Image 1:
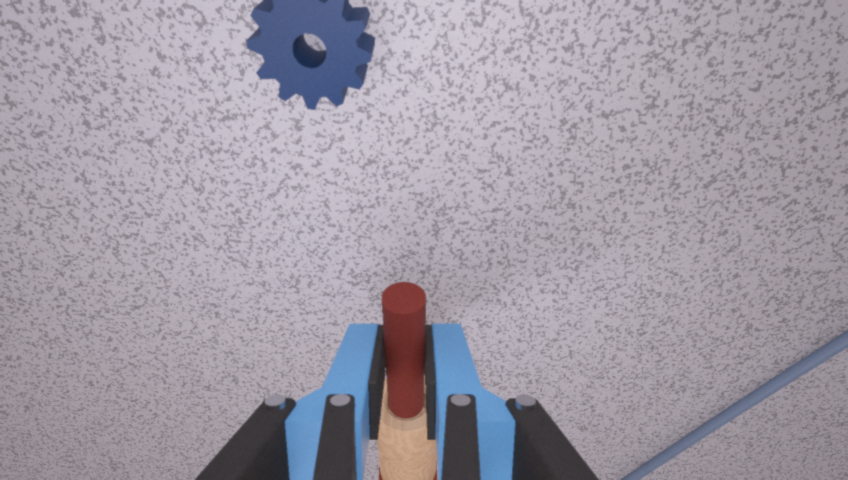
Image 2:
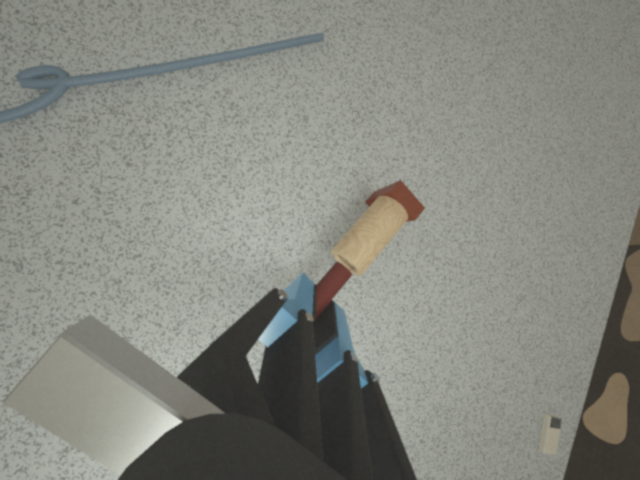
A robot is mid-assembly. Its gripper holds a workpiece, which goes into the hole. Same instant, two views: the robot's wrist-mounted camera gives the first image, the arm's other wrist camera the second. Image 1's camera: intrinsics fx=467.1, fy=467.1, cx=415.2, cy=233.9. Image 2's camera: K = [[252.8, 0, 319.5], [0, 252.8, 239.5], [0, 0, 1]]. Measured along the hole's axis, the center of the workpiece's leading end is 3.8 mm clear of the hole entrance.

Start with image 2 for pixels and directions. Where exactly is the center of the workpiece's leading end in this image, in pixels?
(344, 268)

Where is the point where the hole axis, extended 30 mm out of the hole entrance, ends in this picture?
(315, 299)

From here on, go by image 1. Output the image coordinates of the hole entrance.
(406, 399)

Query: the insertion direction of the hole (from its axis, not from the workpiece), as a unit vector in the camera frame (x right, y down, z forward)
[0.00, 0.79, 0.61]

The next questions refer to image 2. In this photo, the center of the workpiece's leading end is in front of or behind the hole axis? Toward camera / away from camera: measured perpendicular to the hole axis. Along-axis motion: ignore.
in front

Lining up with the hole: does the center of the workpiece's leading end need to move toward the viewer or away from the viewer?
away

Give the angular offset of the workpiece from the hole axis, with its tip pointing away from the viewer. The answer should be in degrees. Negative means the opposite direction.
0

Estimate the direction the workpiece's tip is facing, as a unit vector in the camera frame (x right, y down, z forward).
[0.66, -0.72, 0.22]

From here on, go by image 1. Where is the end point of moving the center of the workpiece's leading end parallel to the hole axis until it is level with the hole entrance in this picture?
(406, 407)

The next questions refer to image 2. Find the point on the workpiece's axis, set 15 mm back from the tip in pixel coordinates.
(328, 286)

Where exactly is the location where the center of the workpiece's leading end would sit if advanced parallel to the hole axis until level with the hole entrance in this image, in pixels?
(348, 263)

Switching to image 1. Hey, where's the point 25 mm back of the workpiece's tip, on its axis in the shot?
(405, 359)

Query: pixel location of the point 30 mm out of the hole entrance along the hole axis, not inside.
(405, 348)

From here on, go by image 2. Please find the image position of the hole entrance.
(345, 263)

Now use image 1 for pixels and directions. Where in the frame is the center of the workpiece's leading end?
(406, 402)
